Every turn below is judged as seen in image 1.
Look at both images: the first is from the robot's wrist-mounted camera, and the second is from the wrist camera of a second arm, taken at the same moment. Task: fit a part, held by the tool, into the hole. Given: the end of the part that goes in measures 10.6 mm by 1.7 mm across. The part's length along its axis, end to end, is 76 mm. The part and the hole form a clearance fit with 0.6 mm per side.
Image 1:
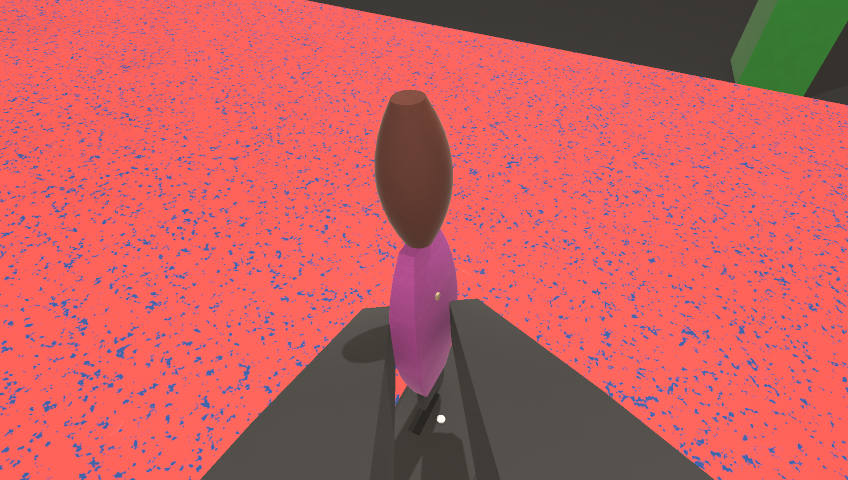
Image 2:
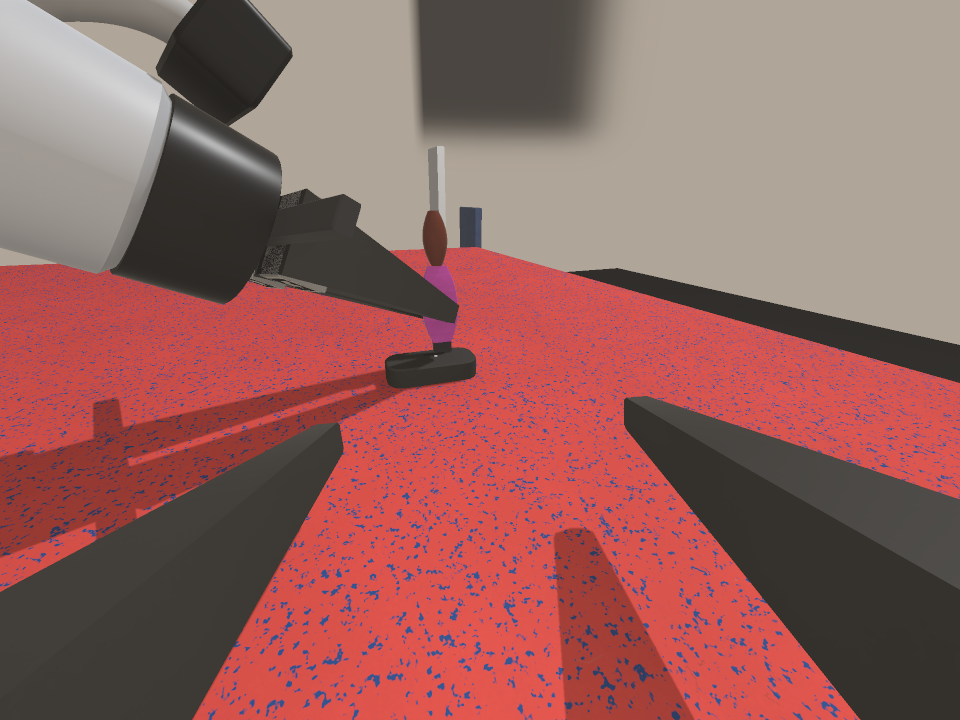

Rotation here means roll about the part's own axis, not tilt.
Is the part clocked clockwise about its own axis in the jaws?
yes
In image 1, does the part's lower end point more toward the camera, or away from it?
away
